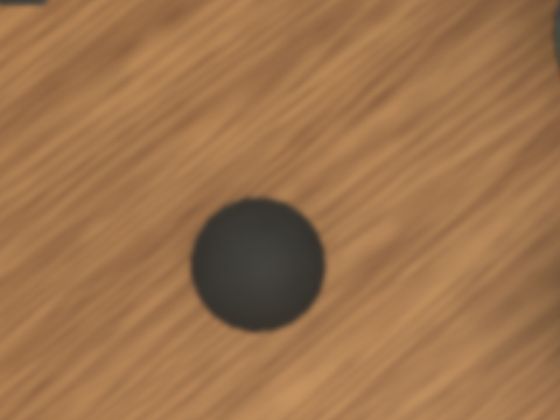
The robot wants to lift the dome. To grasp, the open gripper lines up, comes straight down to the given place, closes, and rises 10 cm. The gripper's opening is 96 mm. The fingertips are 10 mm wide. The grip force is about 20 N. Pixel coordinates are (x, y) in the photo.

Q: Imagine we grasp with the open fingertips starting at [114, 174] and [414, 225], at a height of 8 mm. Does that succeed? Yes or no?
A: No
